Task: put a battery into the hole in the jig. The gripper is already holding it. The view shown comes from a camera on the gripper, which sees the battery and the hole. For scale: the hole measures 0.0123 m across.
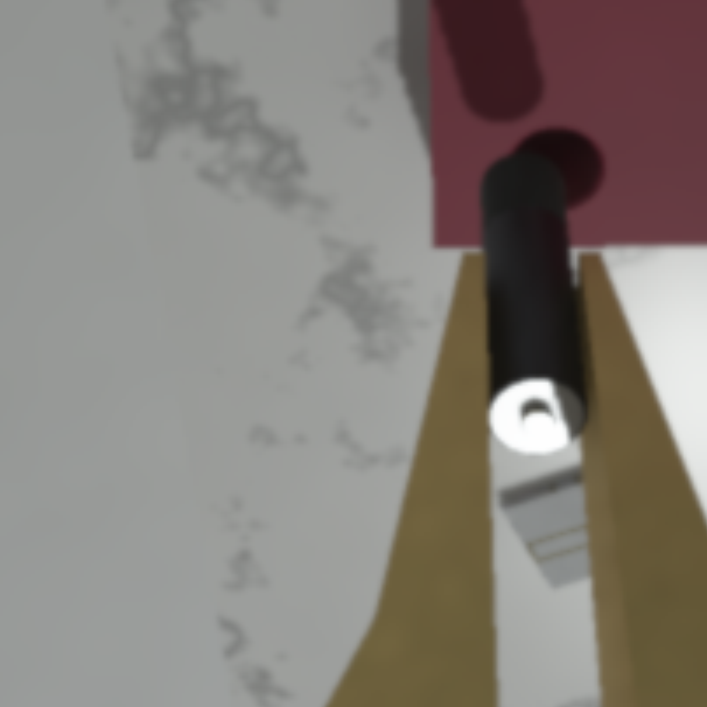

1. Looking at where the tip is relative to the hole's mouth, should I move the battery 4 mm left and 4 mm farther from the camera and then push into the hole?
Not yet. That move goes the wrong way. Move the battery 4 mm right and 4 mm farther from the camera. Then push it straight in.

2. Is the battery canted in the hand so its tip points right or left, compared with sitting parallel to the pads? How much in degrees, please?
0.0°
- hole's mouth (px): (554, 170)
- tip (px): (521, 186)
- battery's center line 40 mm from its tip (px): (535, 392)
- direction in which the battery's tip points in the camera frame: [0.00, -0.62, 0.79]
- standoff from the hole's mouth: 9 mm
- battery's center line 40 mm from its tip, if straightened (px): (535, 398)
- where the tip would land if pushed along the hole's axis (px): (519, 147)
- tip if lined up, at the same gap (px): (558, 209)
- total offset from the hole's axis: 6 mm
